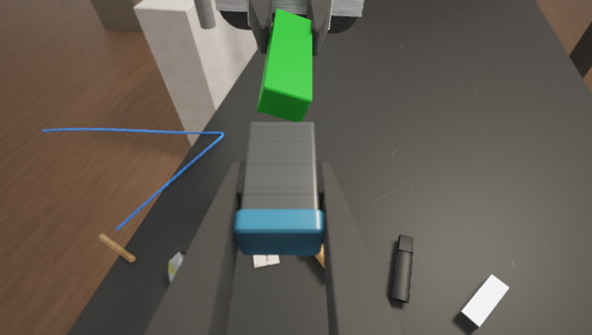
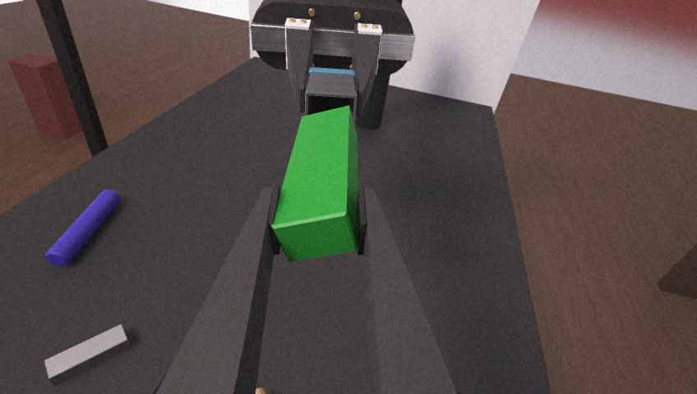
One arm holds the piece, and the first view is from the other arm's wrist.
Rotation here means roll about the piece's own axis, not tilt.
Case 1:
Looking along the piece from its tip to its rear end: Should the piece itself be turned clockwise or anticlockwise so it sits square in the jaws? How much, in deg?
16° anticlockwise
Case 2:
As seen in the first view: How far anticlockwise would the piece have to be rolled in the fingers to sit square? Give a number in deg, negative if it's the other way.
16
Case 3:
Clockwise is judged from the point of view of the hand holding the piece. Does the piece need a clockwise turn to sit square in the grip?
Yes
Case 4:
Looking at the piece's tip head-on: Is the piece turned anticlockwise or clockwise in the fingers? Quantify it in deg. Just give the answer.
16° clockwise
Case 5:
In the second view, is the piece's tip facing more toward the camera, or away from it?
Away
